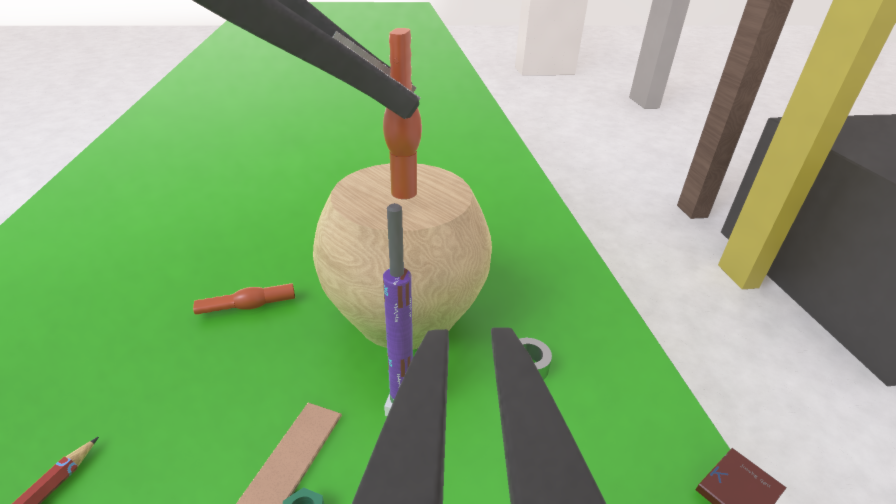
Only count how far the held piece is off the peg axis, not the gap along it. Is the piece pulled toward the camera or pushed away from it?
pushed
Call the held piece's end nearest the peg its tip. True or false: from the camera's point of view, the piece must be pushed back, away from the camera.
False
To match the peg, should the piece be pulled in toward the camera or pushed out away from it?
Pulled in
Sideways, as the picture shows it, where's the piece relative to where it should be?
Too far right
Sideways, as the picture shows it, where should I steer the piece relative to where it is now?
Further left
